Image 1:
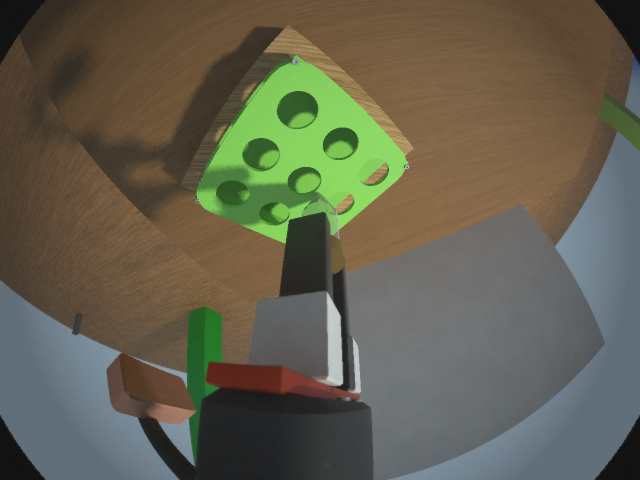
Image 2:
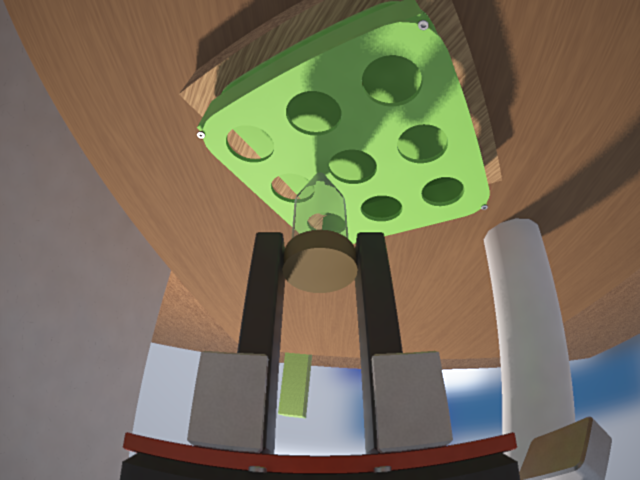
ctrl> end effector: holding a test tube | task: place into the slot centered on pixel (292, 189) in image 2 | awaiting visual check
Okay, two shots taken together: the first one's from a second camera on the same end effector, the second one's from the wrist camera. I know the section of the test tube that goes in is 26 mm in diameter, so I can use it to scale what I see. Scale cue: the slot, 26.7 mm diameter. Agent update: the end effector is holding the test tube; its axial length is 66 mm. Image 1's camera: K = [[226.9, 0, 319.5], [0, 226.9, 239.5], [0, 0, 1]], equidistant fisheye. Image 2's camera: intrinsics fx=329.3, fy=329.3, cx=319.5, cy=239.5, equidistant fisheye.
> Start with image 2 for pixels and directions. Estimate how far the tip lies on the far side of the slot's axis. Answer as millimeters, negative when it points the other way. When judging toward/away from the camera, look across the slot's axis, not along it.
-16.2
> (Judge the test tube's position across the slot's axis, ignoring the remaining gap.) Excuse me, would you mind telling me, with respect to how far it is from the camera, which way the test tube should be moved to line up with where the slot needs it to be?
Farther from the camera
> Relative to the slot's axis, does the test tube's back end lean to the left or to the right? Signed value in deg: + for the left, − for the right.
-3.3
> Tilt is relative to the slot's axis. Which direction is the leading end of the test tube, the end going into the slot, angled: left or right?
left
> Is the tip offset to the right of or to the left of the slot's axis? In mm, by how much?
14.6 mm right
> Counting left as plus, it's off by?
-14.6 mm
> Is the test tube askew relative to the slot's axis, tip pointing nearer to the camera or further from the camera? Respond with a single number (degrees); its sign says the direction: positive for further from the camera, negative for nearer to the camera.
+10.6
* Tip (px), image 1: x=319, y=197
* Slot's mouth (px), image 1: x=339, y=204
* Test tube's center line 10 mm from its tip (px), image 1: x=319, y=204
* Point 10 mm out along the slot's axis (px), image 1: x=342, y=211
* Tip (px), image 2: x=319, y=177
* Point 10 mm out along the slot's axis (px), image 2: x=290, y=201
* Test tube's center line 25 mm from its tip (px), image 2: x=319, y=206
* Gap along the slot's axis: 2.3 mm
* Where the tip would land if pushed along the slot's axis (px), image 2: x=320, y=174
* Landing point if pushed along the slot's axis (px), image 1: x=319, y=195
